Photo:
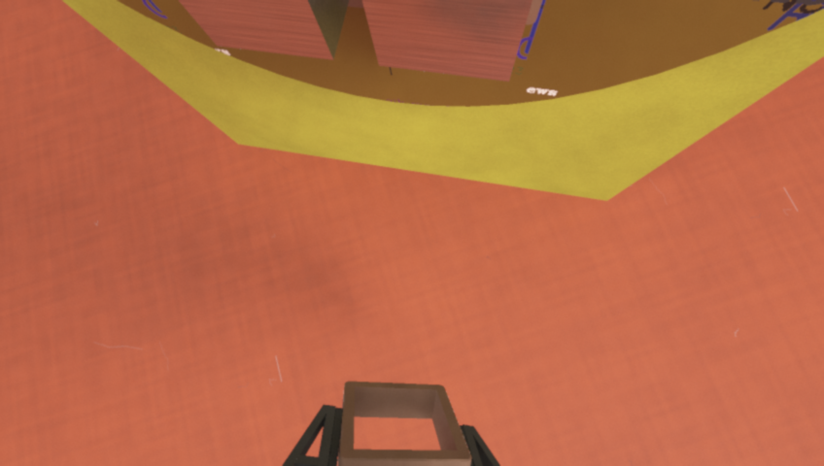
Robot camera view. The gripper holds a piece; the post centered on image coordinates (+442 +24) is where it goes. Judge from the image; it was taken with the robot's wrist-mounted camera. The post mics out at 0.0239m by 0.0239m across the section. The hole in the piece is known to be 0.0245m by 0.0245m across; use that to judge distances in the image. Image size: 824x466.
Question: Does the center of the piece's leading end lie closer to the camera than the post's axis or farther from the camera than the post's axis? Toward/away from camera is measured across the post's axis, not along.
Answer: Farther

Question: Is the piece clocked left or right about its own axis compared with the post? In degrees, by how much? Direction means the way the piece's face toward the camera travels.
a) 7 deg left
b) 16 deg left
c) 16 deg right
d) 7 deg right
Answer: c

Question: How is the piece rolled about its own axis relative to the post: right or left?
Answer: Right

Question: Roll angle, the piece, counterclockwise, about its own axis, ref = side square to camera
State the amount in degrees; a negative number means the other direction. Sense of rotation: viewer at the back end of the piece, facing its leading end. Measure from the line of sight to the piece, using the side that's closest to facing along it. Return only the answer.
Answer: -12

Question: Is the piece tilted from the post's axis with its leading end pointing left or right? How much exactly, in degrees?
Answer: 3 deg left

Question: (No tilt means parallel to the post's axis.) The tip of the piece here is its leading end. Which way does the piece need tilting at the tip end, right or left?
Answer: Right

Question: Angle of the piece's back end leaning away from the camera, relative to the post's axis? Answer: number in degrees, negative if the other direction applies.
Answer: 20
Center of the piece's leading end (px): [400, 415]
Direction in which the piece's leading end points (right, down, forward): [0.13, -0.98, -0.16]
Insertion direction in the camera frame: [0.19, -0.96, 0.19]
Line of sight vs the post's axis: 50 deg
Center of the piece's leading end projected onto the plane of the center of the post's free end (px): [446, 167]
